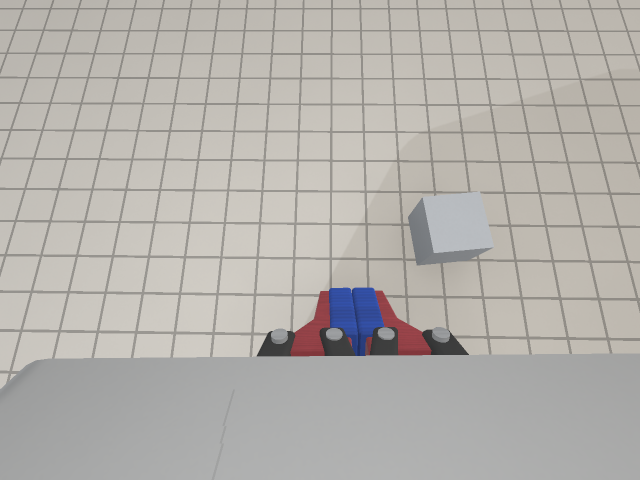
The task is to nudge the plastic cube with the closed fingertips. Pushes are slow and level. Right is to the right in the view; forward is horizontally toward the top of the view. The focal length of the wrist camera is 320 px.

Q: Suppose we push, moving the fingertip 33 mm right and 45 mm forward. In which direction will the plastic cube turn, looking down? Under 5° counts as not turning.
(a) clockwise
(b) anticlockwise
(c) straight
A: a

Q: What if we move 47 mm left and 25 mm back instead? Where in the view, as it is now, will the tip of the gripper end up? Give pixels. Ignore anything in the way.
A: (213, 381)
